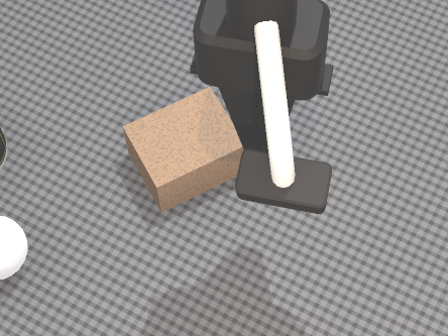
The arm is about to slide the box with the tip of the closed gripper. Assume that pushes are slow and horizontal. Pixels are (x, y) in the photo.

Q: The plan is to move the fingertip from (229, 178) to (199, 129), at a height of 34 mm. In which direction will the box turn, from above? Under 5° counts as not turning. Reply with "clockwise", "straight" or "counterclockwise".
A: counterclockwise
